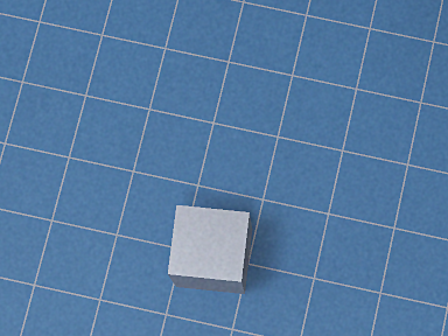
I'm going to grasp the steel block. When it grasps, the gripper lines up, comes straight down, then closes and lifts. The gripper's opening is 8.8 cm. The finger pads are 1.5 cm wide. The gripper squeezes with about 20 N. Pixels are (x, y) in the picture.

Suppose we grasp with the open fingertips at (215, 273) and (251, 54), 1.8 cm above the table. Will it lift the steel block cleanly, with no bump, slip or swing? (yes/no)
no
